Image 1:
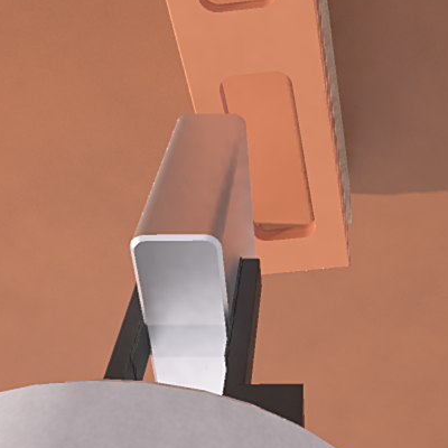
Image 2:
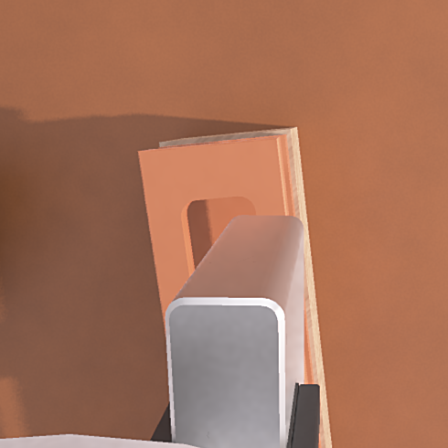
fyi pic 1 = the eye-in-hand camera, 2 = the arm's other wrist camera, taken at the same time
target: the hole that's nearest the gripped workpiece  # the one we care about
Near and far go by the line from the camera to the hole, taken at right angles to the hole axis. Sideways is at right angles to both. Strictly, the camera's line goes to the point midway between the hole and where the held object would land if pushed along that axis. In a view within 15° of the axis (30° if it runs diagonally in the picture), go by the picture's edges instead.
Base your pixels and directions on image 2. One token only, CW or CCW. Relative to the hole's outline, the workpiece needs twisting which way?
CCW

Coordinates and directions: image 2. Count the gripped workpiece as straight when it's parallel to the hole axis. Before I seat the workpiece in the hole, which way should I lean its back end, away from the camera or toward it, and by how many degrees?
Toward the camera, by 3 degrees.

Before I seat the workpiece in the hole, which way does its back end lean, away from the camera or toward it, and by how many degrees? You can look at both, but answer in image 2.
Away from the camera, by 3 degrees.

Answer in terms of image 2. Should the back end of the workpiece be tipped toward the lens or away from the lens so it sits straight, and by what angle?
Toward the lens, 3°

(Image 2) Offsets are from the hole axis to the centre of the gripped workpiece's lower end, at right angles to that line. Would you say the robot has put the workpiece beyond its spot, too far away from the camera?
No

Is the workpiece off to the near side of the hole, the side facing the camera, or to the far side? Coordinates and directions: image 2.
near

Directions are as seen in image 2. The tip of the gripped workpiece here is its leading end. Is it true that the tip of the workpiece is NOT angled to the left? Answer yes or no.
no

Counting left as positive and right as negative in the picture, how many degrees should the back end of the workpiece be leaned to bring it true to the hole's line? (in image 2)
2°

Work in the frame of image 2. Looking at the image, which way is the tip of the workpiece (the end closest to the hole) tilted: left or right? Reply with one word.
left

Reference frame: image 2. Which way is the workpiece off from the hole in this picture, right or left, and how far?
Right, 11.4 mm
